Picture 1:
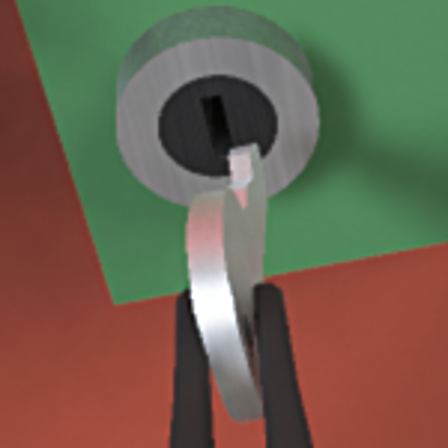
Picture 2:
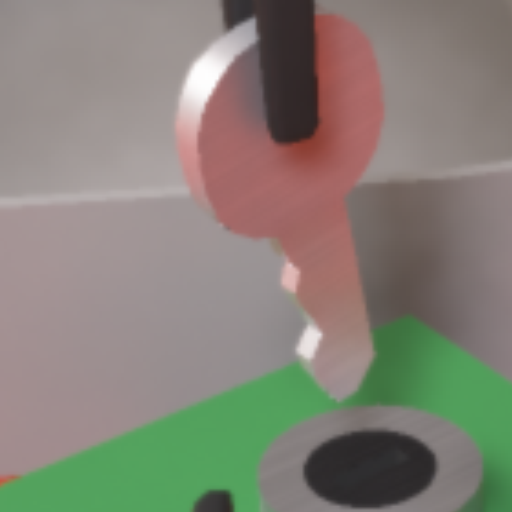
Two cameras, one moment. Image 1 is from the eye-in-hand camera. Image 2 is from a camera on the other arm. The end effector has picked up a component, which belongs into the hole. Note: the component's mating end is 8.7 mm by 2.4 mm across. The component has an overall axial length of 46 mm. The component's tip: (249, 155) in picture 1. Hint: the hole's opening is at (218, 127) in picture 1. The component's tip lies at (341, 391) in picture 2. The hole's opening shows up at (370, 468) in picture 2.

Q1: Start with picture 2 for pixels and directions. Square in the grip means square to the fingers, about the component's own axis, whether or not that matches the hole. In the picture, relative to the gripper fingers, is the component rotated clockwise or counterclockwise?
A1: It's rotated counterclockwise.

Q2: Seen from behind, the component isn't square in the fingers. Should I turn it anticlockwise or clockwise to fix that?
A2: clockwise

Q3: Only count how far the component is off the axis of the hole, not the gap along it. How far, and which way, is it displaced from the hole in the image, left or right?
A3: 2.6 mm left

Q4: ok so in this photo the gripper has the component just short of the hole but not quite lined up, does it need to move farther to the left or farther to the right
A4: farther to the right

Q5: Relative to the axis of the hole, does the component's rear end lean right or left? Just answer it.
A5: Left

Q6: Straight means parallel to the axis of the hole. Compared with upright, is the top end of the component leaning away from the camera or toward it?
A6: toward

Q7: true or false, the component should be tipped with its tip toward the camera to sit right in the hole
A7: true

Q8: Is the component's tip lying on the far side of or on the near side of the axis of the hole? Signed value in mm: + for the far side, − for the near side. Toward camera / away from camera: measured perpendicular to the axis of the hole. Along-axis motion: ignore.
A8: 2.6

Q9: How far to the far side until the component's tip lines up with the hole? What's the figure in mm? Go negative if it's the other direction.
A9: -2.6
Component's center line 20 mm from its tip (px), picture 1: (241, 233)
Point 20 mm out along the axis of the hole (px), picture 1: (225, 222)
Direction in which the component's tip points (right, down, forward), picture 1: [-0.01, -0.48, 0.88]
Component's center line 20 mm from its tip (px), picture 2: (310, 246)
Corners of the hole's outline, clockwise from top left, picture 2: (330, 478), (396, 447), (410, 458), (343, 489)
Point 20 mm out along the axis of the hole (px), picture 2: (361, 312)
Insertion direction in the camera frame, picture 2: [0.00, 0.82, 0.58]
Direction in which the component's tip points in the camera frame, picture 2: [0.09, 0.71, 0.70]
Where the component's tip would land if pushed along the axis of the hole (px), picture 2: (345, 456)
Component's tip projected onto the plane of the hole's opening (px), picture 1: (245, 116)
